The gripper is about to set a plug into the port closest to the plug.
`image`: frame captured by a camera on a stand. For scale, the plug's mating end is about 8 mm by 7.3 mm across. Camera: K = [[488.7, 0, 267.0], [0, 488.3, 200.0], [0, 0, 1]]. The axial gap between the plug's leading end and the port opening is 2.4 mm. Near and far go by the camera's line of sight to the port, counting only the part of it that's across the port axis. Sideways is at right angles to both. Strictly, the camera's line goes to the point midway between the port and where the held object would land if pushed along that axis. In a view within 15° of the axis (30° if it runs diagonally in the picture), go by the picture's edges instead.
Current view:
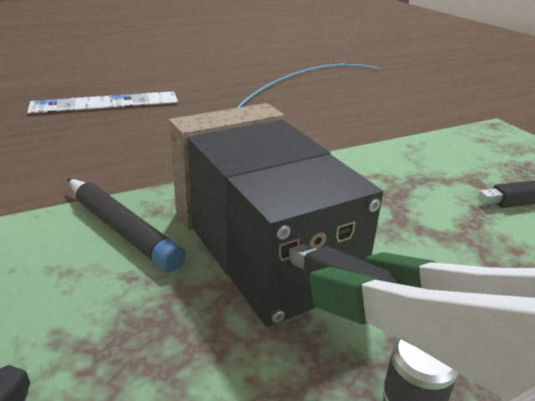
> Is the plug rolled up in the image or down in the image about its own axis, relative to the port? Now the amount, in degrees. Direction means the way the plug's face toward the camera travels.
Up, 4 degrees
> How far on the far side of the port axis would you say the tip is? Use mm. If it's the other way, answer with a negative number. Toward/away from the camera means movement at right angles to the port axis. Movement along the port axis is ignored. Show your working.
Tip at (296, 254), port at (289, 250)
Gap along the axis ≈ 2.4 mm
Pushed straight in, it lands at (293, 250)
Its miss has a component of 3.6 px farther from the camera
Scale that way ≈ 1.56 px/mm
Offset = 3.6 / 1.56 = 2.3 mm
Answer: 2.3
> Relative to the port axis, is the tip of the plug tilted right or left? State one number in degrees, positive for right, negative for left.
-15
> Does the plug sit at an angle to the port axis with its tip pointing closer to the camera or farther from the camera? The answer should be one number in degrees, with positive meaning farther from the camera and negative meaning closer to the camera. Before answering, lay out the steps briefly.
Tip at (296, 254)
10 mm back along its center line: (312, 261)
If it were straight, that would be at (309, 267)
The difference has a component of 1.5 px closer to the camera
At about 1.54 px/mm, that's 1.5 / 1.54 = 1.0 mm
Its back end leans asin(1.0 / 10) = 6° that way, so its tip points farther from the camera
Answer: 6
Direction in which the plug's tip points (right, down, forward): [-0.61, -0.22, 0.76]
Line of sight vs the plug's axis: 46 degrees
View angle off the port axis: 48 degrees
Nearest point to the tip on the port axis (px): (292, 253)
